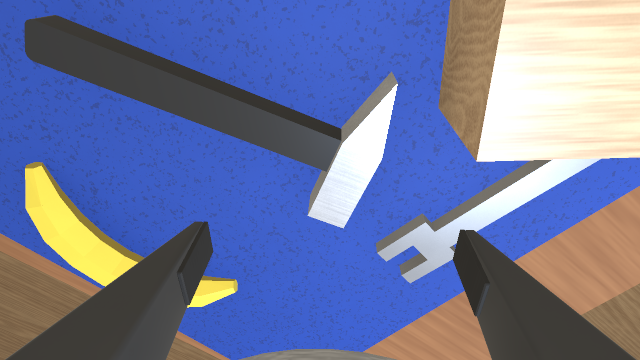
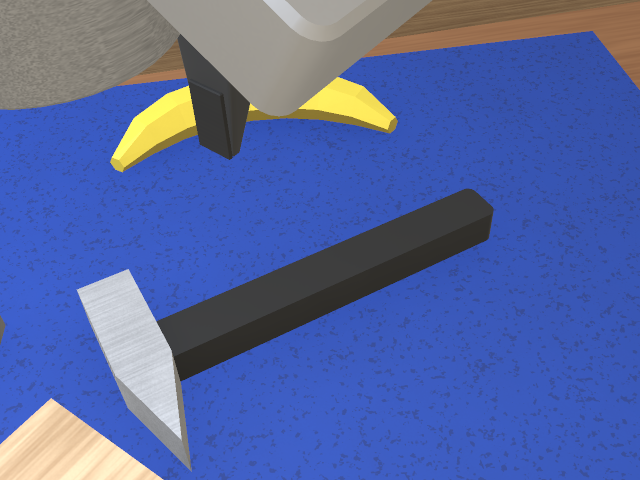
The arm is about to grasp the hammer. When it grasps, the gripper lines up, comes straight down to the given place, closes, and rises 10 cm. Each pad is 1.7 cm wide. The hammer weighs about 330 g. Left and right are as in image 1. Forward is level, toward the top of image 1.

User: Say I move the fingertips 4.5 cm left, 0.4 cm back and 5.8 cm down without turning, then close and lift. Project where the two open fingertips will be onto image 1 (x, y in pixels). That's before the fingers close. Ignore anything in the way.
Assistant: [165, 176] and [347, 181]

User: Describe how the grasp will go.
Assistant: A finger hits the hammer on the way in.

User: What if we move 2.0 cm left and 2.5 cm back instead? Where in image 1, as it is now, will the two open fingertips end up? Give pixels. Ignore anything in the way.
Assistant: [178, 276] and [403, 284]

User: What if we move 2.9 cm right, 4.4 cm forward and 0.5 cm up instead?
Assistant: [265, 154] and [564, 161]
